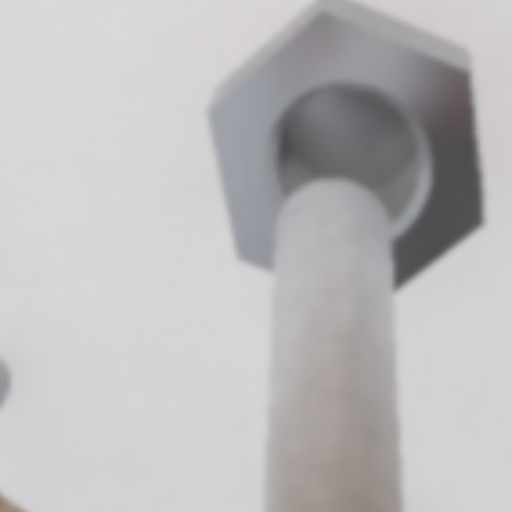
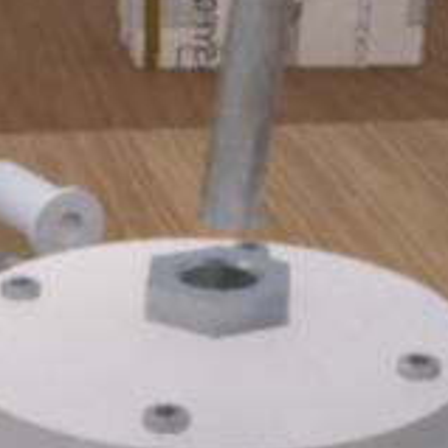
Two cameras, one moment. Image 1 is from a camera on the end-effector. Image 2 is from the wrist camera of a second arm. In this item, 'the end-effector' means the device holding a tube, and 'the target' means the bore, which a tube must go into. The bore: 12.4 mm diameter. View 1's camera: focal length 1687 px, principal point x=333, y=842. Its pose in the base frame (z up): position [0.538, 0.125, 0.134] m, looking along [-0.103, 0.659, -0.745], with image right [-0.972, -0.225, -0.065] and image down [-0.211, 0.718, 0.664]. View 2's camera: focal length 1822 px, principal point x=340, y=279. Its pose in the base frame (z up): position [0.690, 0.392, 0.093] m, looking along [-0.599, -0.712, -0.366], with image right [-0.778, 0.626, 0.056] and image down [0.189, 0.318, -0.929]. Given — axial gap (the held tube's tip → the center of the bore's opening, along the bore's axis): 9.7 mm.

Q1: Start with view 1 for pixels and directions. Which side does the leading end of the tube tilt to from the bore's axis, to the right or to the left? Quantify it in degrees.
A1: 4.6 deg left
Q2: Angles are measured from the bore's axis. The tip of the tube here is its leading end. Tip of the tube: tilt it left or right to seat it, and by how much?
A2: Right by 4.6°
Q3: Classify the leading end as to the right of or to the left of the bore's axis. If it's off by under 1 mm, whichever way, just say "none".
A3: none
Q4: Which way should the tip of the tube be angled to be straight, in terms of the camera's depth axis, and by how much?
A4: Away from the camera, 5.0°
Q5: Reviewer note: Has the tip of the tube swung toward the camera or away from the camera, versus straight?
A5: The tip has swung 5.0° toward the camera.
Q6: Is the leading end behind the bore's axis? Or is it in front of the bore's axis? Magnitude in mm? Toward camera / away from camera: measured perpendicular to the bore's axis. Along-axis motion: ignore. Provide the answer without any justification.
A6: 2 mm behind
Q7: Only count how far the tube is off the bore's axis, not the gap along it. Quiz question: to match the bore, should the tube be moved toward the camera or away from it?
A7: Toward it
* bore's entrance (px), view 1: x=347, y=169
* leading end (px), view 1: x=333, y=234
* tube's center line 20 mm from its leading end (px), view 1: x=333, y=370
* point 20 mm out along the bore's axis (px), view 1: x=332, y=266
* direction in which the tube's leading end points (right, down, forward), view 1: [0.00, -0.74, 0.68]
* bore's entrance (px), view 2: x=219, y=273
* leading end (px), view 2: x=227, y=218
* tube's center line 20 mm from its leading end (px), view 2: x=247, y=95
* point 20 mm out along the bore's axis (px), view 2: x=223, y=151
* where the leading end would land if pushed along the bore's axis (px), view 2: x=224, y=277
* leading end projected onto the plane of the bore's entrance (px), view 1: x=340, y=189
